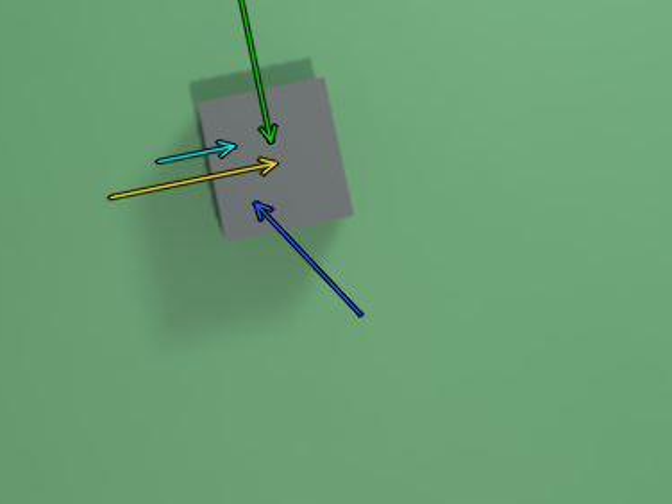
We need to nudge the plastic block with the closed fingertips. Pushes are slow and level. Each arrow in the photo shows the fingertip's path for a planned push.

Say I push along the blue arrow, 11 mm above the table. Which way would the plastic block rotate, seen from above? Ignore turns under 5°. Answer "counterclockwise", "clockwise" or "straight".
clockwise
